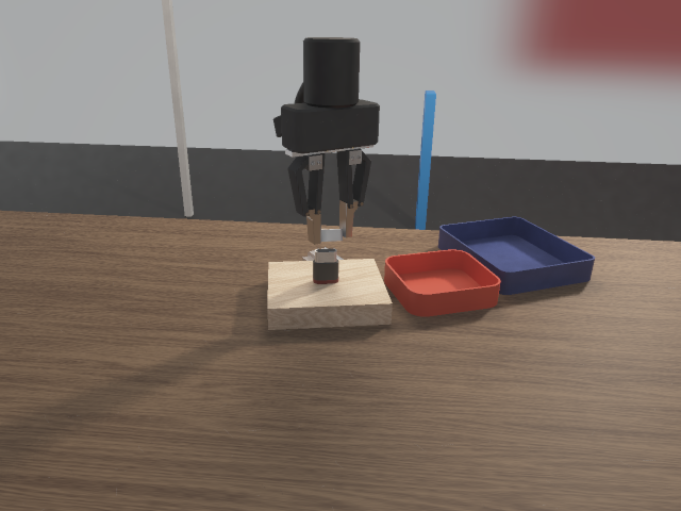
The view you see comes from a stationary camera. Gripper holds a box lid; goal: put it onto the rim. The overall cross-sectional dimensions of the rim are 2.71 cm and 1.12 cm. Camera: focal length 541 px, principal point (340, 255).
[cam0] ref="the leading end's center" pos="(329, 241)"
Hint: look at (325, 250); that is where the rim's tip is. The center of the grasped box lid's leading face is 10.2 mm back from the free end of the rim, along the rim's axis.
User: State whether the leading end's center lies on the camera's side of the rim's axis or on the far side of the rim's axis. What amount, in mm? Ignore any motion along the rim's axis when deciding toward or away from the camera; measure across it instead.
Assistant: Hard to tell from this view: somewhere between 6.0 mm to the camera's side and 8.0 mm to the far side. I'd look again from closer, or from another side.
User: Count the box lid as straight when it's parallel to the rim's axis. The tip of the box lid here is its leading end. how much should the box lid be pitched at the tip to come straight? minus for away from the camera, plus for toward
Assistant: -19°
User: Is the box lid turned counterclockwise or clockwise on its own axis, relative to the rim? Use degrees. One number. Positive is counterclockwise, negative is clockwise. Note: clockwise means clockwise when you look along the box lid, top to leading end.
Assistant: 25
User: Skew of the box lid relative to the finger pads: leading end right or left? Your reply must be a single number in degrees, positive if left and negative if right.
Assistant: 8
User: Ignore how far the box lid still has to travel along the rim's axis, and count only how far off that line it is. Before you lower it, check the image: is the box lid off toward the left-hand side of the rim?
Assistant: No
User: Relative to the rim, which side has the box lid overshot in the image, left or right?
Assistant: Right
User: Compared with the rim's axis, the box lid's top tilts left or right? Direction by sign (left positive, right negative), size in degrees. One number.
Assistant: 2
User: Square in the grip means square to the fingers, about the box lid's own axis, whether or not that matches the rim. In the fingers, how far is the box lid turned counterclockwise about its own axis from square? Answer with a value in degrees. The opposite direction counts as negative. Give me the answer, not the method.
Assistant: 1
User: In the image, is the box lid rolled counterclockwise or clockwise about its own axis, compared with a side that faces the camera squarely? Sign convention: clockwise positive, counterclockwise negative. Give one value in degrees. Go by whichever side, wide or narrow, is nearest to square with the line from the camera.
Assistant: -30
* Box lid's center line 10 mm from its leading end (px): (329, 232)
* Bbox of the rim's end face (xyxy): [314, 248, 337, 252]
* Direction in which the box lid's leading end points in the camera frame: [0.02, 1.00, 0.08]
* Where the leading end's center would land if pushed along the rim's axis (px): (329, 248)
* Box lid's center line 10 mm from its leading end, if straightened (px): (329, 233)
